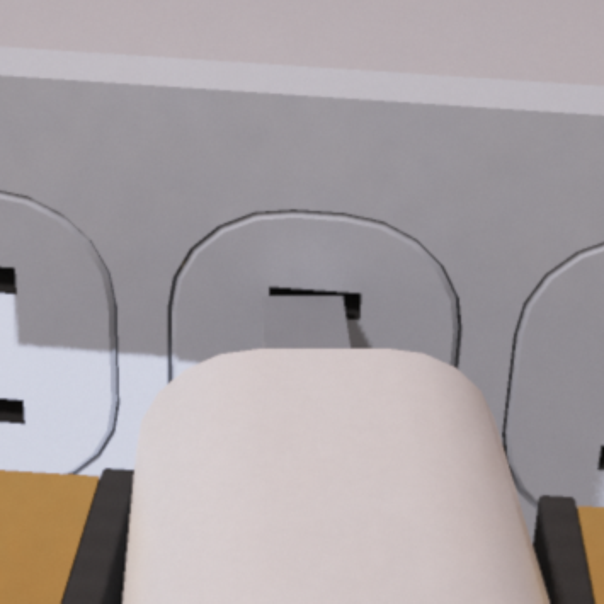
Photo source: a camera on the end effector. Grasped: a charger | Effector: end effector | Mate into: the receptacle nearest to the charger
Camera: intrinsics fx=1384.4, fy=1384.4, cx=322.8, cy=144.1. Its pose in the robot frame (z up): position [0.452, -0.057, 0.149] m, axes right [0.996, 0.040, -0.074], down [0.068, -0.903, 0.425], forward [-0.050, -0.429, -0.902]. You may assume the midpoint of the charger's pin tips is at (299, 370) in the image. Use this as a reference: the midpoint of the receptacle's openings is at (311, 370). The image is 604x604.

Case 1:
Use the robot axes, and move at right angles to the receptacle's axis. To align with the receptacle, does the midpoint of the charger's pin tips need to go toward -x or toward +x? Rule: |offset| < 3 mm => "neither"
neither
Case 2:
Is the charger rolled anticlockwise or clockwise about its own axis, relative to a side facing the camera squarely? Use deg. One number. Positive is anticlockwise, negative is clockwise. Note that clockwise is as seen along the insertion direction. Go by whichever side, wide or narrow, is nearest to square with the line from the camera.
-6
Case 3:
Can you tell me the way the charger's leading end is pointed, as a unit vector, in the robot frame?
[-0.14, -0.01, -0.99]
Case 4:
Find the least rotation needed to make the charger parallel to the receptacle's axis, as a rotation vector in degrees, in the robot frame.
[1, -8, 0]
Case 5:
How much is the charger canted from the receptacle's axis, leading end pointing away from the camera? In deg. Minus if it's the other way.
1
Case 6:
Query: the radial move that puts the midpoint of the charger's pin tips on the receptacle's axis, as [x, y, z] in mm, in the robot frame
[1.0, -0.4, 0.0]
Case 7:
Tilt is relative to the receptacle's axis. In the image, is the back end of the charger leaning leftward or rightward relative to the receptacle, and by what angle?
Rightward, 8°
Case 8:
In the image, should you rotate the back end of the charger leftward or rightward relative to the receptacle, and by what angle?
Leftward, 8°
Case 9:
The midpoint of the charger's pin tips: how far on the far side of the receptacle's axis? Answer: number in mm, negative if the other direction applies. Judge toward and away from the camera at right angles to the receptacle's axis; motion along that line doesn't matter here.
-0.3
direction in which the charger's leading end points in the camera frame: [-0.07, -0.42, 0.90]
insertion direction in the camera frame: [0.07, -0.43, 0.90]
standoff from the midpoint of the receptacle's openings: 0.6 mm
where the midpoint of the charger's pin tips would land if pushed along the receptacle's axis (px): (299, 365)
